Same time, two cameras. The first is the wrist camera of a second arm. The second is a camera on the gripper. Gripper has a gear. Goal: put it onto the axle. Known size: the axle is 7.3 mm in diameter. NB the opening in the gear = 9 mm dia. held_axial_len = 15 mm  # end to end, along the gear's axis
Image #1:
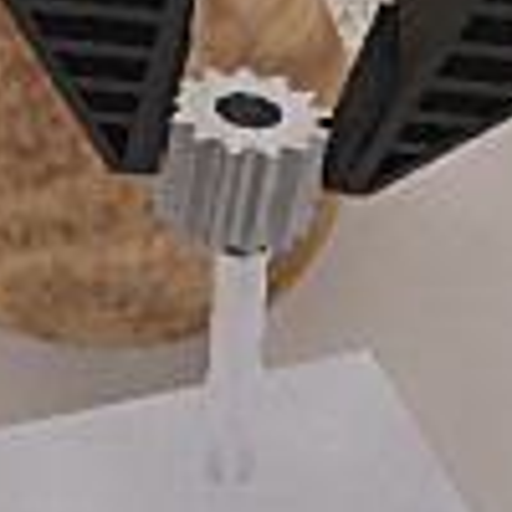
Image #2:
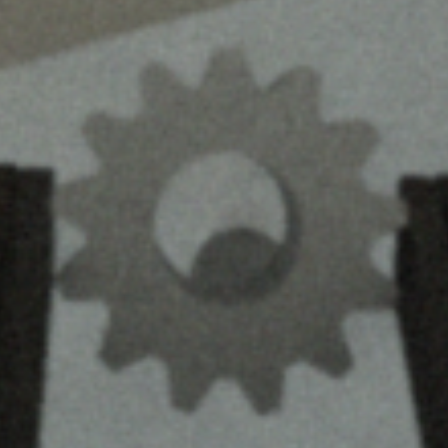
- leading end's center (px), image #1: (229, 209)
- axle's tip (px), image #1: (241, 240)
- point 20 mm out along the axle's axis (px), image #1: (248, 116)
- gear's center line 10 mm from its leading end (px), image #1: (241, 146)
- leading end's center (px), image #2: (219, 217)
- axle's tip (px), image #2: (242, 281)
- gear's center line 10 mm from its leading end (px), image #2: (225, 224)
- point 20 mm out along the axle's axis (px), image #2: (214, 333)
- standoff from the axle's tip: 2 mm
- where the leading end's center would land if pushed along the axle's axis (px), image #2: (221, 214)
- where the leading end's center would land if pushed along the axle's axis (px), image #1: (229, 219)

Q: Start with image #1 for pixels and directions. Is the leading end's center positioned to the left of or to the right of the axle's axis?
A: left

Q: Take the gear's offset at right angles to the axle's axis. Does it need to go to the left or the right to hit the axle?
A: right

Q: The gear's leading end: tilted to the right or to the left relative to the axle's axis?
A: left

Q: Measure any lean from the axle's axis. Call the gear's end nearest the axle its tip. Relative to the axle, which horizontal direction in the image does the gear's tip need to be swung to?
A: Right

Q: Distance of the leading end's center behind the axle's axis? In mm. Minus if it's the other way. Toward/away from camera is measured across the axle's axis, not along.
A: 4

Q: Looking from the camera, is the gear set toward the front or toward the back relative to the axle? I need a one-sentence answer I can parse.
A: It is set toward the back.

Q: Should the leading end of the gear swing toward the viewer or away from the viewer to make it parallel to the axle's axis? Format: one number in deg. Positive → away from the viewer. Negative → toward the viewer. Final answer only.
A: 5

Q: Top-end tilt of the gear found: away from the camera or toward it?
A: The top end is tilted 5° away from the camera.
